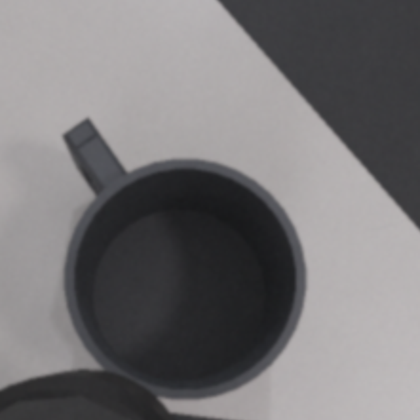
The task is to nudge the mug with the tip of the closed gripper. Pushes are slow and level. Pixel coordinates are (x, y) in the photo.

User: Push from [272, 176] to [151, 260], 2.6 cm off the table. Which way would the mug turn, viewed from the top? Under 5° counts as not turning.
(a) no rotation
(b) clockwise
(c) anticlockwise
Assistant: c
